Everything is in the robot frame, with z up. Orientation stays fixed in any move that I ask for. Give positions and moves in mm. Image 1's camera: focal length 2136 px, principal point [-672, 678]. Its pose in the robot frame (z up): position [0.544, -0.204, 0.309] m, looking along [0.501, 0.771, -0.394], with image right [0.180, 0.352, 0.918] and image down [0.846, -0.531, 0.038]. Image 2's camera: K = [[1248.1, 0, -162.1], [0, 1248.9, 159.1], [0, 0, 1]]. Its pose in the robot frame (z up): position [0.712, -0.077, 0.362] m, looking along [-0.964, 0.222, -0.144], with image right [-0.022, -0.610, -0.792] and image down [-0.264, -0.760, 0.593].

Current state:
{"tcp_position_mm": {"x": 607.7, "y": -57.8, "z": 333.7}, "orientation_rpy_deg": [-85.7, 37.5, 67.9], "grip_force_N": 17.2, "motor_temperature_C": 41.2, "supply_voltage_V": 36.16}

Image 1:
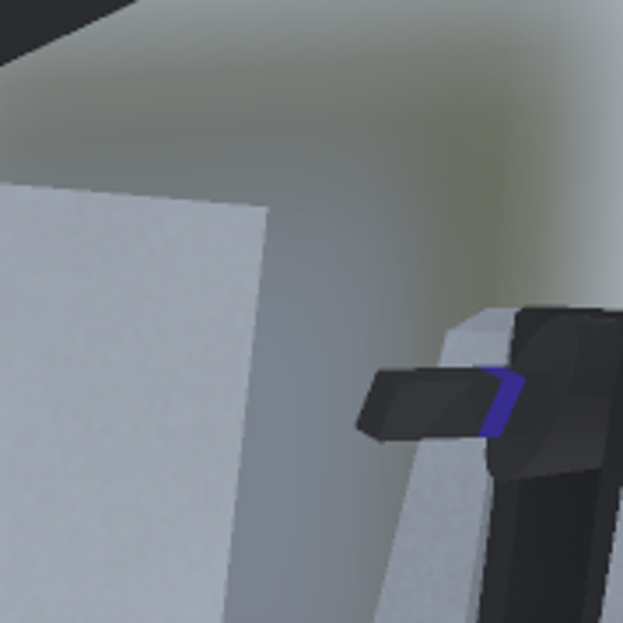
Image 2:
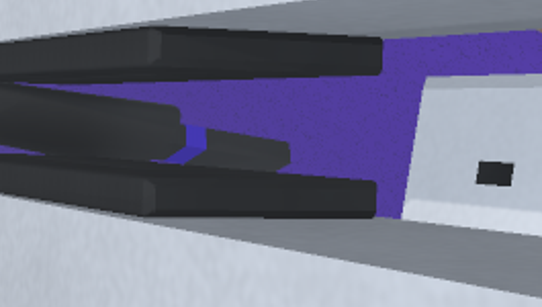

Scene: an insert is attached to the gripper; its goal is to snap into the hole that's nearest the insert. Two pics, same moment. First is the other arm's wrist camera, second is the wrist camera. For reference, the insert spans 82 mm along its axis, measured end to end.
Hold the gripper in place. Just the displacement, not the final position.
{"x": 0.0, "y": 0.0, "z": 0.0}
